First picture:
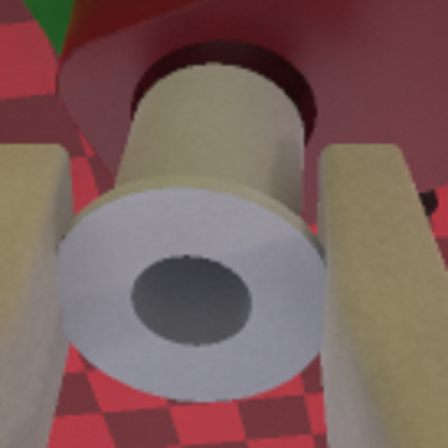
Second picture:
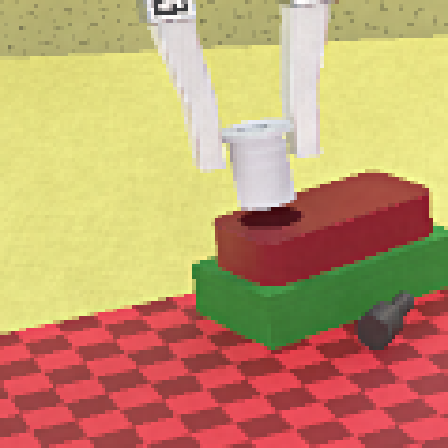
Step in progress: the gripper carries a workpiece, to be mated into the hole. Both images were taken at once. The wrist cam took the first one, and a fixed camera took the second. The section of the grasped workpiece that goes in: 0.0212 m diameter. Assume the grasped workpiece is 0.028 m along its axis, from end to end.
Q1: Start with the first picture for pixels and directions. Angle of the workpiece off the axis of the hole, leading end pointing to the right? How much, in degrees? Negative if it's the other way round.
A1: +4
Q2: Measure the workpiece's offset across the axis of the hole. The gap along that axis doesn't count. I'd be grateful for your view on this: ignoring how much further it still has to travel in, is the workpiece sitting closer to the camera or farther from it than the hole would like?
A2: closer
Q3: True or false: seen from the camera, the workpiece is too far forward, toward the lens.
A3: True
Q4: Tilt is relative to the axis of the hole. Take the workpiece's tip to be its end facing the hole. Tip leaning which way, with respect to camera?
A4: Away from the camera.
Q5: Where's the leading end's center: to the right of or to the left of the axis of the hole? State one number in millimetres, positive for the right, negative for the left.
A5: -0.6
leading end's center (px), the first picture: [218, 137]
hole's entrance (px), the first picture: [223, 114]
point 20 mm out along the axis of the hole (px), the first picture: [220, 230]
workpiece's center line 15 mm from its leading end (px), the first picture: [205, 216]
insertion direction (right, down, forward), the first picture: [0.00, -0.58, 0.81]
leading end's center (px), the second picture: [267, 201]
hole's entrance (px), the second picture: [271, 217]
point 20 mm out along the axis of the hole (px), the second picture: [266, 166]
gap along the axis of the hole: 5.9 mm
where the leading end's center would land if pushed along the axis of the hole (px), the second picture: [269, 216]
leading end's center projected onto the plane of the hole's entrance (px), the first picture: [219, 106]
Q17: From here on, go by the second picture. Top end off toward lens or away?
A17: away
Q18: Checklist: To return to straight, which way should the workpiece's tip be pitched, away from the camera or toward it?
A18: The tip should be pitched 5° away from the camera.
